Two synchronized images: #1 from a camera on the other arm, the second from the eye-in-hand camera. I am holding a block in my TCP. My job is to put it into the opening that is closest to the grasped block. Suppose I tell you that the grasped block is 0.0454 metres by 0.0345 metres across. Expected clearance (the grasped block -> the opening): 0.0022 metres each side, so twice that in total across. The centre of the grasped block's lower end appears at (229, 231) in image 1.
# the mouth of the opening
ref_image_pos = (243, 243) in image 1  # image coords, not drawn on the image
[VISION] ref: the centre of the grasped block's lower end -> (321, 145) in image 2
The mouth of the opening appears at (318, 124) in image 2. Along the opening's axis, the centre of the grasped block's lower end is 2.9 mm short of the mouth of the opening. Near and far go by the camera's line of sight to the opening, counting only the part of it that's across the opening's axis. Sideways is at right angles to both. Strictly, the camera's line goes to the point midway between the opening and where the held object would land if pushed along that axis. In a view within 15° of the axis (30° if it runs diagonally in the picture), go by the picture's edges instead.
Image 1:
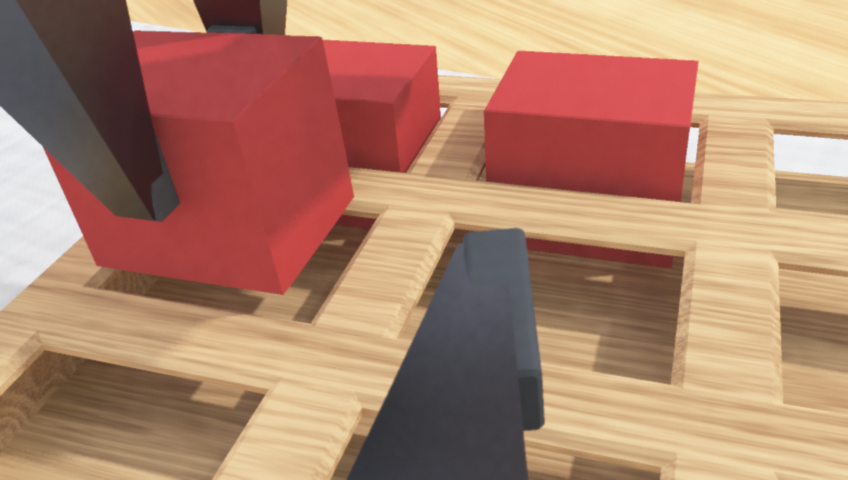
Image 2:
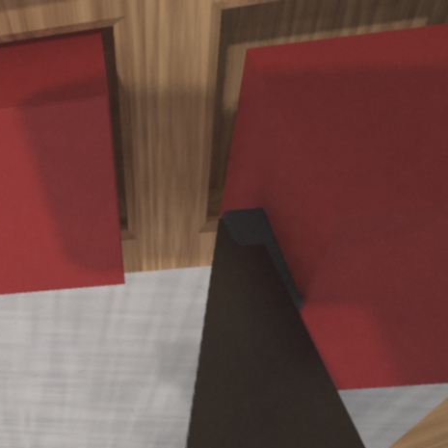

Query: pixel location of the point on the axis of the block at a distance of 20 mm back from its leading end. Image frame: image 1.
(204, 153)
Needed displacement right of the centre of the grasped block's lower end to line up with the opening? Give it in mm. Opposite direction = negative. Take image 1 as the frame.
2.2
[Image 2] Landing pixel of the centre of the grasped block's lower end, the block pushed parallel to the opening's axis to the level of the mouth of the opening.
(316, 136)
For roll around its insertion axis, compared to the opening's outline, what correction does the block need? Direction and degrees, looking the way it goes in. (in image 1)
Counterclockwise 1.9°
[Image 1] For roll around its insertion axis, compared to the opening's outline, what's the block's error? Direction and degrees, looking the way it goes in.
Clockwise 1.9°
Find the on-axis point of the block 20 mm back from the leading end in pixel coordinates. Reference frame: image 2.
(365, 220)
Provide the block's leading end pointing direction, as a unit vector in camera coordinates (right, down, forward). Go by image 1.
[0.12, 0.80, 0.59]
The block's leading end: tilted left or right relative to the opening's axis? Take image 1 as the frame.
Right
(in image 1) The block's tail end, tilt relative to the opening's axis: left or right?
Left
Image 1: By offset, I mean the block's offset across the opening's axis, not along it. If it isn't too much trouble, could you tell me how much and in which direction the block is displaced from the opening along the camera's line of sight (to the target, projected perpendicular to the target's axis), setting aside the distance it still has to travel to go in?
1.6 mm away from the camera
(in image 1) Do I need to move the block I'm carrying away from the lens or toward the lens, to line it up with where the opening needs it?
I need to move it toward the lens.
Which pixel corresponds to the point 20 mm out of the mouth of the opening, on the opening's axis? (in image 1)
(223, 165)
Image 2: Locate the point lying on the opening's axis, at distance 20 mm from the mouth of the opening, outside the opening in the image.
(360, 194)
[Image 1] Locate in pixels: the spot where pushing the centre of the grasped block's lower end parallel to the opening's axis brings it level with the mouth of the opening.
(232, 242)
